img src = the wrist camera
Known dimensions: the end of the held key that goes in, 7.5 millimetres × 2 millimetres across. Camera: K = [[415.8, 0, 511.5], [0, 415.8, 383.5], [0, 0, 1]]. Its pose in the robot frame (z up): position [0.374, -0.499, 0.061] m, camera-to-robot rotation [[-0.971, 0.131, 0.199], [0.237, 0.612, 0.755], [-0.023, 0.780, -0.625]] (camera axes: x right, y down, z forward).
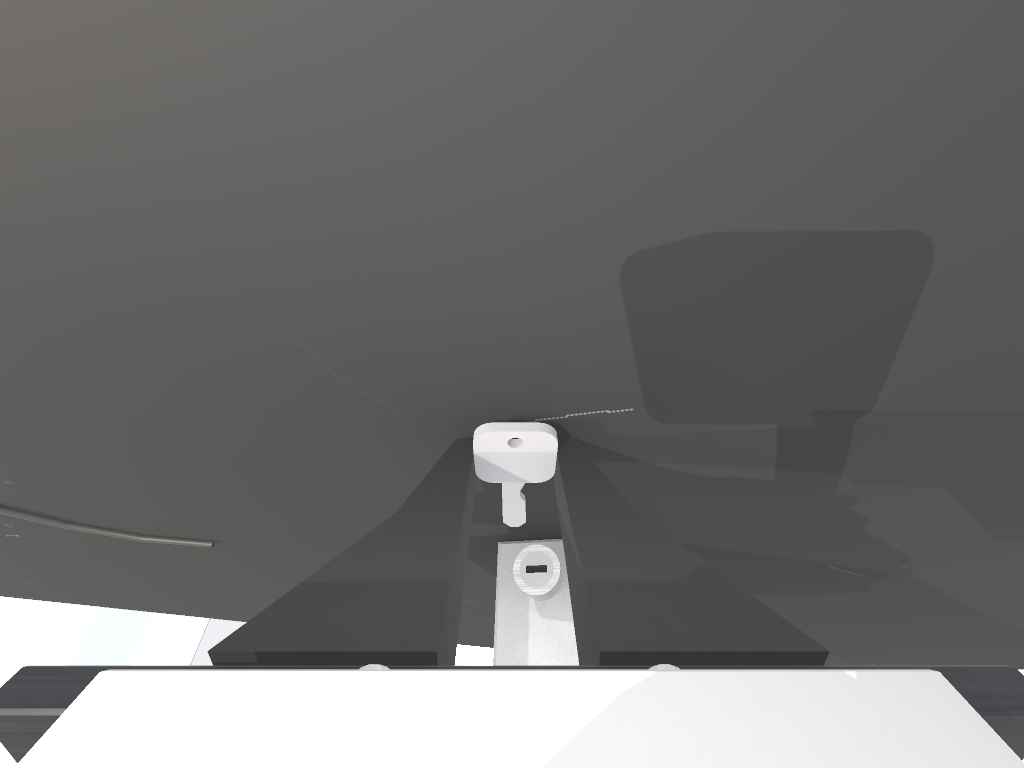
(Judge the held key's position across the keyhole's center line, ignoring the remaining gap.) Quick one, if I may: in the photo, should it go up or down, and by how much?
Down, 3.6 mm
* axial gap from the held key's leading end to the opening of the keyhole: 38.4 mm
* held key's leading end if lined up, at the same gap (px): (514, 535)
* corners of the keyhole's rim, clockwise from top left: (526, 565), (546, 564), (546, 572), (526, 573)
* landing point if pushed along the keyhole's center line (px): (536, 559)
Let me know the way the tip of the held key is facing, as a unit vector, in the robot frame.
[0.23, 0.96, 0.16]
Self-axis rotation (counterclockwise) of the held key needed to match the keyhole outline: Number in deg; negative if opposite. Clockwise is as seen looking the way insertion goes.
-2
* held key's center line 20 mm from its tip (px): (514, 488)
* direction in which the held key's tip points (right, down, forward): [0.00, 0.74, 0.67]
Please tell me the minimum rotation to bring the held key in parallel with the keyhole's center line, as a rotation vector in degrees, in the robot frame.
[-9, 0, 13]
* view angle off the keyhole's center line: 18°
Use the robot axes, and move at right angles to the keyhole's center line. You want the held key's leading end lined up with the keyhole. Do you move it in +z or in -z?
+z
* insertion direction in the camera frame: [0.23, 0.61, 0.76]
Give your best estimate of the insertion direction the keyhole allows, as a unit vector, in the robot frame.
[0.01, 1.00, 0.00]
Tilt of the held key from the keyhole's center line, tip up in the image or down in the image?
down
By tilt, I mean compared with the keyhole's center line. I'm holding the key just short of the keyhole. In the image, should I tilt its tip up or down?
Up
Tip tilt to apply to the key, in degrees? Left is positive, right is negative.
-13°
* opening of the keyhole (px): (536, 569)
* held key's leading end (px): (514, 524)
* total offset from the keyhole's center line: 3.6 mm
